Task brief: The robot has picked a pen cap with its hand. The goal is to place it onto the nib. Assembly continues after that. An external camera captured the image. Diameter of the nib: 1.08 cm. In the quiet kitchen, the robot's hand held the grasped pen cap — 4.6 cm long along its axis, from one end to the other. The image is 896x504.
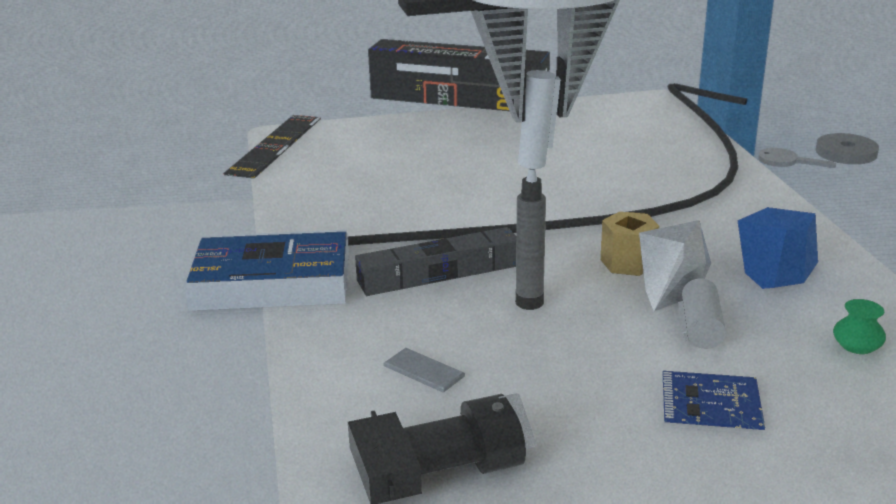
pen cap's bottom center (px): (531, 163)
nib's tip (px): (532, 168)
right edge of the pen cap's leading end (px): (545, 165)
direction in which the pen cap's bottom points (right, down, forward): [-0.06, 0.89, 0.45]
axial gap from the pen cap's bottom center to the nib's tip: 3 mm
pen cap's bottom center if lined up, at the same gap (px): (532, 163)
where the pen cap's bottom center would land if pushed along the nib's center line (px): (531, 168)
